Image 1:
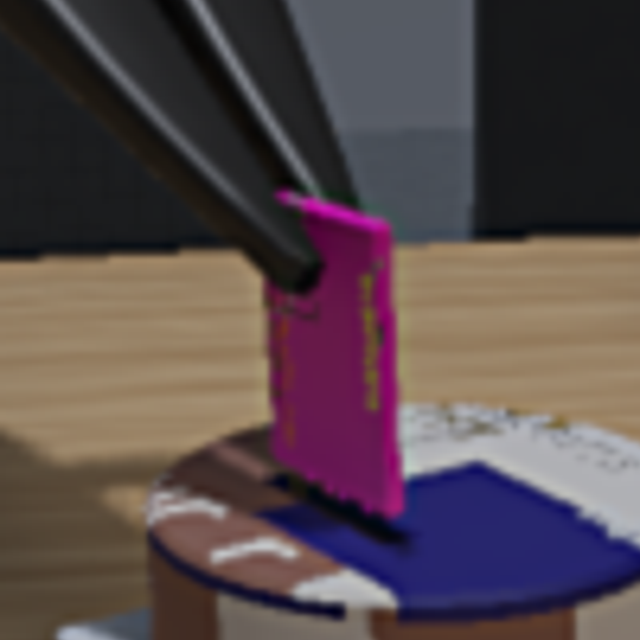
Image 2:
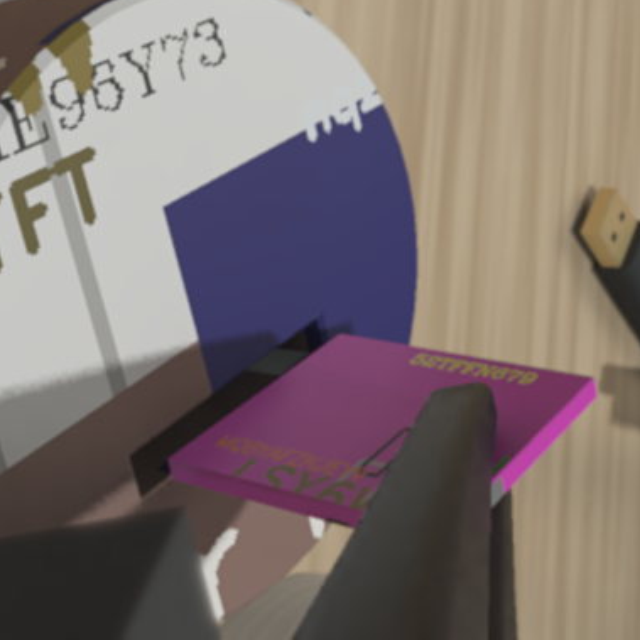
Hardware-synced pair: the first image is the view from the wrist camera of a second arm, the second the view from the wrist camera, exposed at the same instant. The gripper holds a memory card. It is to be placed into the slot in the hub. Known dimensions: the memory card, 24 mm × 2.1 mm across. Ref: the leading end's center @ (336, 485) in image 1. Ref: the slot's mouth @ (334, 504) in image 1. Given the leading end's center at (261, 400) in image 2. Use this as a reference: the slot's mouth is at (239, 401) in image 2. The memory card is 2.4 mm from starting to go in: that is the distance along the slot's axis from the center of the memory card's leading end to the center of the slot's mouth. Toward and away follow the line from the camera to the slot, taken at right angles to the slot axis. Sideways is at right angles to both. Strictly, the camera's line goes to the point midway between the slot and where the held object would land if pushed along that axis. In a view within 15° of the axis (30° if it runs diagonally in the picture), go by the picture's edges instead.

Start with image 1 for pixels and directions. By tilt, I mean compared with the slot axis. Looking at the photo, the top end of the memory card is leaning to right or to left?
left

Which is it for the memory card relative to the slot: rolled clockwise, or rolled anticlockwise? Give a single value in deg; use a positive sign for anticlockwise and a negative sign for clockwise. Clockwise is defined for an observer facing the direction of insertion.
-1
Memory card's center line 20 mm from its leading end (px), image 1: (327, 313)
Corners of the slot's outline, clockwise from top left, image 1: (257, 475), (289, 467), (416, 535), (383, 544)
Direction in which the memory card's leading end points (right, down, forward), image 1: [0.03, 0.93, 0.36]
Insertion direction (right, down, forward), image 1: [-0.01, 0.93, 0.36]
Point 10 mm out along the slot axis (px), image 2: (314, 413)
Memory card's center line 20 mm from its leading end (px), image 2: (419, 434)
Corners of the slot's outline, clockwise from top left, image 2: (132, 456), (320, 318), (329, 355), (144, 499)
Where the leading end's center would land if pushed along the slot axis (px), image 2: (244, 398)
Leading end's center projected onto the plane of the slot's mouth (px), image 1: (337, 505)

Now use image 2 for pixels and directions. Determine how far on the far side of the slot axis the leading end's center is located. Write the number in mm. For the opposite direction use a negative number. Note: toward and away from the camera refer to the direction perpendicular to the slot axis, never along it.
0.5

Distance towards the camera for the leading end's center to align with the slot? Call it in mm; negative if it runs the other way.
0.5
